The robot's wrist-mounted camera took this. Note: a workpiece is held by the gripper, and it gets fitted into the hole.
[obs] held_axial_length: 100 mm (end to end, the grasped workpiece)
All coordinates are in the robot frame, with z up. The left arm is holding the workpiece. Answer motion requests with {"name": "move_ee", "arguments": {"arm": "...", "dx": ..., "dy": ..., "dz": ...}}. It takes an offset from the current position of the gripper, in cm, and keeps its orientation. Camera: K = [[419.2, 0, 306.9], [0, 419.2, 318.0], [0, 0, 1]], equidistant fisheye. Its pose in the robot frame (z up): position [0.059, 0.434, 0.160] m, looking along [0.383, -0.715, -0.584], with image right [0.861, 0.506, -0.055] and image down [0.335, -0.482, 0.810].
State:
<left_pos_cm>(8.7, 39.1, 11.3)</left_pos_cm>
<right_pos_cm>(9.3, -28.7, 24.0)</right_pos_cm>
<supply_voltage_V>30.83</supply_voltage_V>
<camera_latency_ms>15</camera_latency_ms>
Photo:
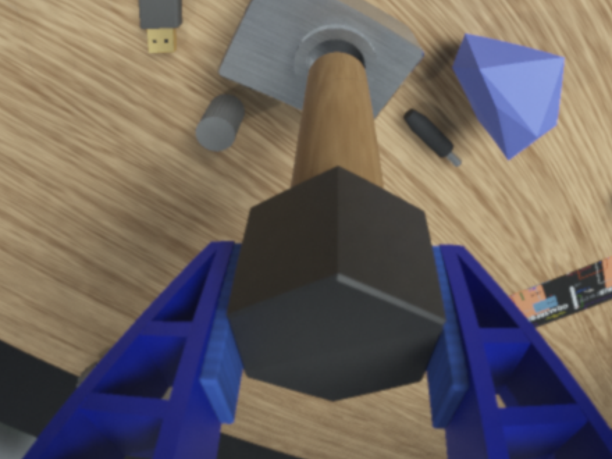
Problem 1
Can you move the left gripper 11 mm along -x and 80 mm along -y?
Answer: {"name": "move_ee", "arguments": {"arm": "left", "dx": -1.1, "dy": -8.0, "dz": 0.0}}

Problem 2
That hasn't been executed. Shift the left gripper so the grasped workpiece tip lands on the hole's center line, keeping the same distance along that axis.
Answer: {"name": "move_ee", "arguments": {"arm": "left", "dx": 0.0, "dy": 0.0, "dz": 0.0}}
